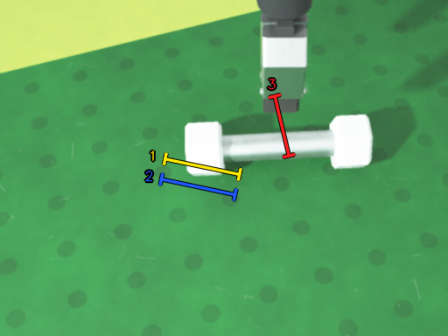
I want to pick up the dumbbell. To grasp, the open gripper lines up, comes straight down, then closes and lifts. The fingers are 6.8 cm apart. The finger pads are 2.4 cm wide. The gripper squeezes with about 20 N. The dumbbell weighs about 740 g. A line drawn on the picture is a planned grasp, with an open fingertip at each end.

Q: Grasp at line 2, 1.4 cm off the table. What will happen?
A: It slips out as the fingers close.
